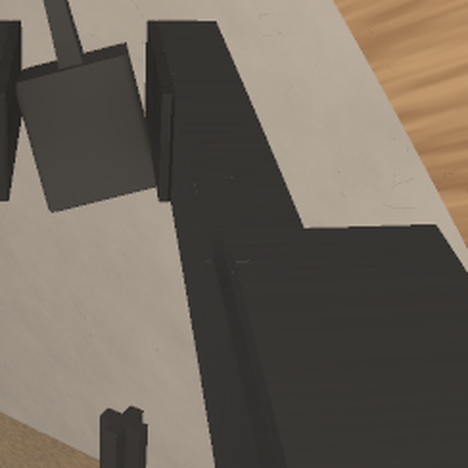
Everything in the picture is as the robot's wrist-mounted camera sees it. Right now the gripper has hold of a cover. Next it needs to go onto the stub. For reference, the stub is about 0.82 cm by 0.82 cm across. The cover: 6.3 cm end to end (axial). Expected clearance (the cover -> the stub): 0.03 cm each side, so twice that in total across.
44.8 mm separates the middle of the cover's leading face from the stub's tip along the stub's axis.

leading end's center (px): (105, 186)
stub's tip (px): (123, 420)
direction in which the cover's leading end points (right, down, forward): [0.26, 0.96, 0.12]
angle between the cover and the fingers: 102°
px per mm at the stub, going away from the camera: 3.7
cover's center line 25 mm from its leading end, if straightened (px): (107, 27)
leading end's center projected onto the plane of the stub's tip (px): (102, 416)
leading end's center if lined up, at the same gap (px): (129, 188)
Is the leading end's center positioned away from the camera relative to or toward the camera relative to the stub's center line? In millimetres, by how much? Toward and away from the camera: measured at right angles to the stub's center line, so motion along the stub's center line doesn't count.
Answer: away, 0.7 mm
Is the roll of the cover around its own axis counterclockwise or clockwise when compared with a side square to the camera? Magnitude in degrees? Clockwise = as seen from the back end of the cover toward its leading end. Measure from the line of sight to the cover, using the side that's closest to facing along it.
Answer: clockwise, 4°
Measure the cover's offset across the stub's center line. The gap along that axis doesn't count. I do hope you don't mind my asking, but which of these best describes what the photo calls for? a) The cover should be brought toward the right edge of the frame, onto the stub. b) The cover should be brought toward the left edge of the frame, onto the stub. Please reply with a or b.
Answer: a
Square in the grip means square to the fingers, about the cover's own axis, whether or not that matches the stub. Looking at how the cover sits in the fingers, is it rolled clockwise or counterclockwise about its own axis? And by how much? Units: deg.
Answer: clockwise, 2°
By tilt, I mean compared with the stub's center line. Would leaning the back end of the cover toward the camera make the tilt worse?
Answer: No
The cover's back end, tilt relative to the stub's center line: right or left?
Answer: left
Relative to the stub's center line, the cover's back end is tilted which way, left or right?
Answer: left
